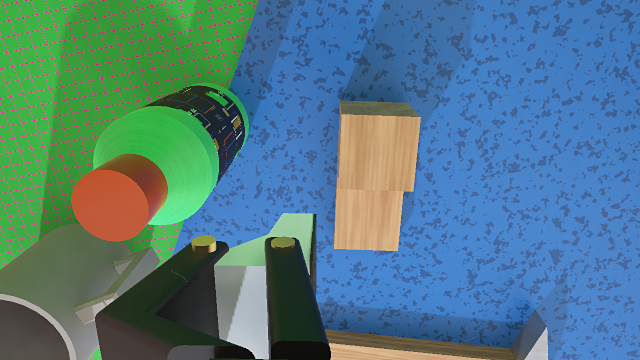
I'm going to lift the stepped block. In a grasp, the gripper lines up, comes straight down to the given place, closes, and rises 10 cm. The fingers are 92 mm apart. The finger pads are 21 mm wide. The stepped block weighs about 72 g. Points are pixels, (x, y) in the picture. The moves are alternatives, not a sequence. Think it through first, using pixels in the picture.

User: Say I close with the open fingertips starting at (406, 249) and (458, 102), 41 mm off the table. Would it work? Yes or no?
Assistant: Way in: clear.
The fingers overlap it by 5 mm from their tips.
They only catch its edge, so the first finger pushes it aside.
Answer: No

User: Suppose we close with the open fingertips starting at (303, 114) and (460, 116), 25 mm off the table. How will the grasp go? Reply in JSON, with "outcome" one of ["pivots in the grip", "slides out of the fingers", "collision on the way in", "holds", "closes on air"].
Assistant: Way in: clear.
The fingers overlap it by 22 mm from their tips.
Width at the pads: 42 mm
Once gripped, the pads press on it head-on.
Weight: about 72 g
Center of mass: (372, 163), 32 mm horizontally from the middle of where it's gripped
The pads can hold that.
Answer: {"outcome": "holds"}

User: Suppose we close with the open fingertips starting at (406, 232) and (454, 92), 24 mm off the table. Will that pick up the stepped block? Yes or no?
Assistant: Way in: clear.
The fingers overlap it by 20 mm from their tips.
They meet a corner or a slope.
That's too steep for friction to hold.
Answer: No

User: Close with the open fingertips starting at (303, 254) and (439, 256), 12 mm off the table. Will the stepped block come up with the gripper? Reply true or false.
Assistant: Way in: clear.
The fingers overlap it by 3 mm from their tips.
Width at the pads: 42 mm
Once gripped, the pads press on it head-on.
Weight: about 72 g
Center of mass: (372, 163), 60 mm horizontally from the middle of where it's gripped
The pads can hold that.
Answer: true

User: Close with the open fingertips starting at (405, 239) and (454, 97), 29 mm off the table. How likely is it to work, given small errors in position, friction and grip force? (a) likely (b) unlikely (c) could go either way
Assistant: Way in: clear.
The fingers overlap it by 17 mm from their tips.
They only catch its edge, so the first finger pushes it aside.
Answer: b
